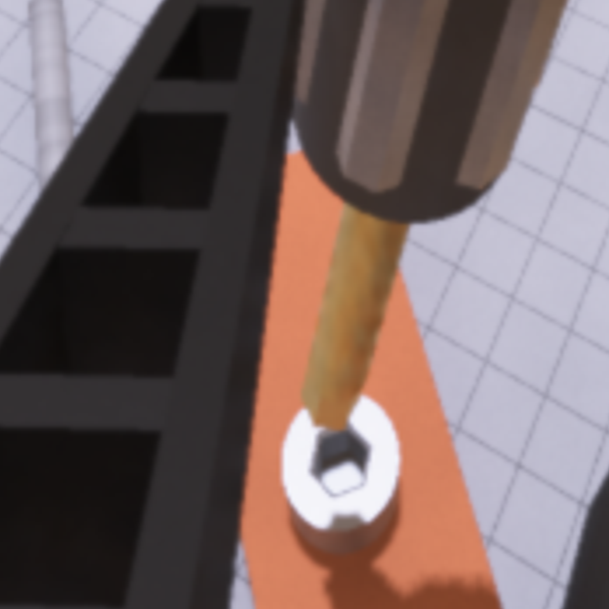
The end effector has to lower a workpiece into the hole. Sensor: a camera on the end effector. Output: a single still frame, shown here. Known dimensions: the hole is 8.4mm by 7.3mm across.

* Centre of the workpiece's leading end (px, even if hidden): (329, 400)
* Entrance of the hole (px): (340, 459)
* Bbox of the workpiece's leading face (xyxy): [305, 374, 354, 427]
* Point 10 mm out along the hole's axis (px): (338, 434)
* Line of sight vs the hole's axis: 16.8°
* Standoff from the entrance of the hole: 3.22 cm
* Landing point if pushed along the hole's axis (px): (337, 484)

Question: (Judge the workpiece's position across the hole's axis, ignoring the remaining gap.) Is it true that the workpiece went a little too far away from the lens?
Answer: No

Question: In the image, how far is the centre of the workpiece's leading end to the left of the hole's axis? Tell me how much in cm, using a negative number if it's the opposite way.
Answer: 0.08

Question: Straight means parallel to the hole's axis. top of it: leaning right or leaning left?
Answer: right

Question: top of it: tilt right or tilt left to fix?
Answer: left

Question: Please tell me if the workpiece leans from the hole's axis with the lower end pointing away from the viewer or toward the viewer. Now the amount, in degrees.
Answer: Toward, 1.8°

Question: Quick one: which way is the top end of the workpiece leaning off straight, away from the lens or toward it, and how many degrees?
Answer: Away from the lens, 1.8°

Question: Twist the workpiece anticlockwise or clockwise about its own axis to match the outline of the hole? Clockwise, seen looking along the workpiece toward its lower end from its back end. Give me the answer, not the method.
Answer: Anticlockwise

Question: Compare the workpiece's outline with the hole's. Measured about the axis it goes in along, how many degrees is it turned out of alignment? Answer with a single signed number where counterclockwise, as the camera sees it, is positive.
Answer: -19.8 degrees
